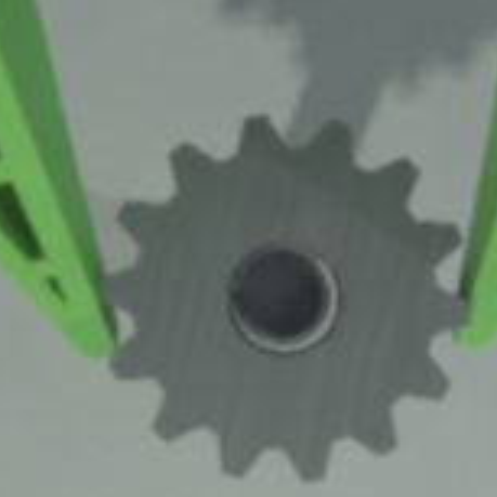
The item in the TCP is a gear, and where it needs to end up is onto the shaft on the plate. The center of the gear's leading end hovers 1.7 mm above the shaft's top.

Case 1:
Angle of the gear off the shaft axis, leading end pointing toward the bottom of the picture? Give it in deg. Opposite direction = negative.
2
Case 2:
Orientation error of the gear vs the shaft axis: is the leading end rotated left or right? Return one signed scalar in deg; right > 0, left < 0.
4
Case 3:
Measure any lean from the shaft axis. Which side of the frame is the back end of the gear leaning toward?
Left
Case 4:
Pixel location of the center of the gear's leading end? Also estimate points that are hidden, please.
[284, 299]
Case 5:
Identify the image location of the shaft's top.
[283, 297]
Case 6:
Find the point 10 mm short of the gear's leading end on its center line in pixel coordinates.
[284, 298]
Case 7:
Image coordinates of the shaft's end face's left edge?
[243, 298]
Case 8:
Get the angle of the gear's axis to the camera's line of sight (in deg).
0
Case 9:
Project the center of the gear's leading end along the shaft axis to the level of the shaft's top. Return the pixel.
[283, 298]
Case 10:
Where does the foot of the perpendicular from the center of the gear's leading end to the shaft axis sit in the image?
[284, 298]
